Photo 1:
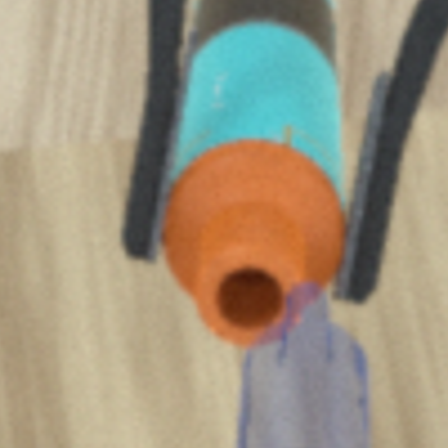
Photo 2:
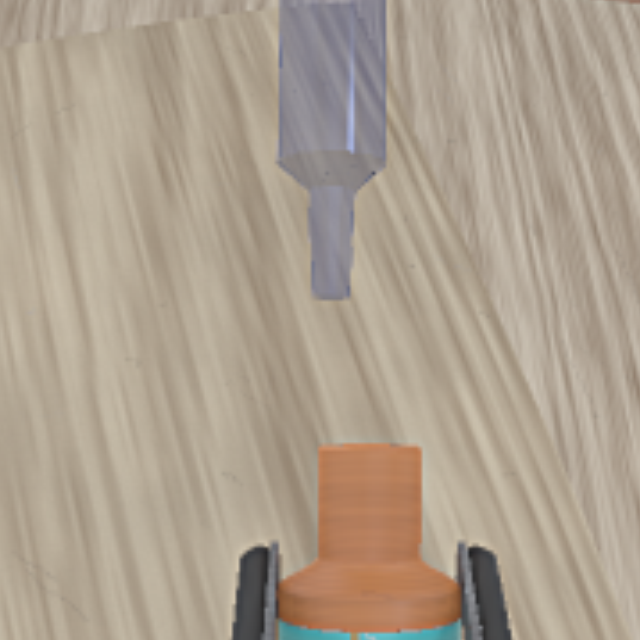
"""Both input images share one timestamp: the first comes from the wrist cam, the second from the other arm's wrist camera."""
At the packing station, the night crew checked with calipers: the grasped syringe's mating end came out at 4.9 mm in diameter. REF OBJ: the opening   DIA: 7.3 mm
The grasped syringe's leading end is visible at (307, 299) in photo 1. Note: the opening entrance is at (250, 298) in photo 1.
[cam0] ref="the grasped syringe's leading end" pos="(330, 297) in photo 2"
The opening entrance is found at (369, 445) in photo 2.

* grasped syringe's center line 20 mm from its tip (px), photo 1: (304, 405)
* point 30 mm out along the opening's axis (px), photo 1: (242, 438)
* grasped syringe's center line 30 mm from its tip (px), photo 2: (333, 26)
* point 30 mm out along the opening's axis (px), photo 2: (369, 178)
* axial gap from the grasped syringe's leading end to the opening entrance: 16 mm
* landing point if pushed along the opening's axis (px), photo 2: (330, 448)
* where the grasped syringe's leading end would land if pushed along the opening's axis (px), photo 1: (307, 234)

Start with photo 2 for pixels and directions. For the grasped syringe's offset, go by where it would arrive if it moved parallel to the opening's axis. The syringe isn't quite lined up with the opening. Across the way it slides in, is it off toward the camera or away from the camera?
toward

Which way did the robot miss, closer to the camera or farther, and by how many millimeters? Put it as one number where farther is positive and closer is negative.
-8 mm

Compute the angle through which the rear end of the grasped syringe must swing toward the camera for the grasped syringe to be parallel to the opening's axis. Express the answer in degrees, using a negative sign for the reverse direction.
2

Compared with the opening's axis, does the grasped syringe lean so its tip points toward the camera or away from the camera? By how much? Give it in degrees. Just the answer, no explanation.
toward, 2°
